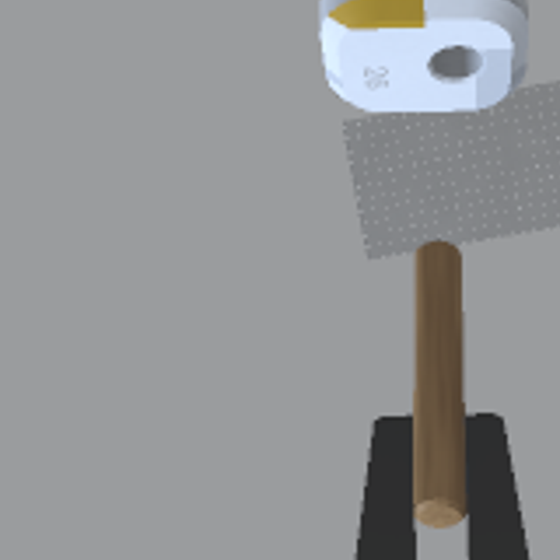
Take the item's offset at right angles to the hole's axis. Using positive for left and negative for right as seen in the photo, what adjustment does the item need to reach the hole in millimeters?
-2 mm

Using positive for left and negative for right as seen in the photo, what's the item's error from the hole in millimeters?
+2 mm

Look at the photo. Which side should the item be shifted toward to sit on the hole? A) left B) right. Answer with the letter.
B

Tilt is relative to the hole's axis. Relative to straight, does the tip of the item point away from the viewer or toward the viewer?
away

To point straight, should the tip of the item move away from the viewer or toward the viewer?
toward

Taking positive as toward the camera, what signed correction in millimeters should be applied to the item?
+5 mm

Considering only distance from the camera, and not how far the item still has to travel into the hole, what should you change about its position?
Move it closer to the camera
